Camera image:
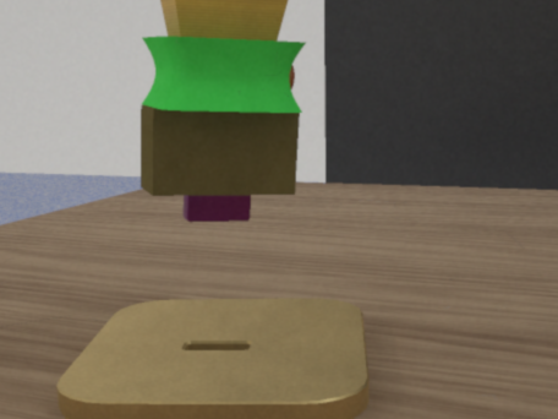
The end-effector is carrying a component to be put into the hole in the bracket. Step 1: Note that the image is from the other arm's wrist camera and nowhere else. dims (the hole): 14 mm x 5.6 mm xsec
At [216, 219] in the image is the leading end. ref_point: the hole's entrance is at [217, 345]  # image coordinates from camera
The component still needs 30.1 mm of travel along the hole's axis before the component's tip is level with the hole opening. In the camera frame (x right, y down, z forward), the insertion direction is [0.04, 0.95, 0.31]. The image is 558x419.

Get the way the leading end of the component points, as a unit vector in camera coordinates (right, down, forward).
[-0.04, 0.95, 0.30]
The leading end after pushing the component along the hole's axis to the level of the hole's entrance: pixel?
[223, 368]
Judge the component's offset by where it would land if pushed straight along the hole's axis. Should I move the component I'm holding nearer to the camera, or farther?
I should move it farther.
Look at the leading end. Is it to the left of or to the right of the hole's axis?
Right
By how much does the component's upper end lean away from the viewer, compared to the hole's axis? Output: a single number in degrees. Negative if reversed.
0
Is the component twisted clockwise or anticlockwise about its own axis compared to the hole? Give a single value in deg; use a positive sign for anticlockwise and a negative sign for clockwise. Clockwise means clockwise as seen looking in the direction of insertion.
23
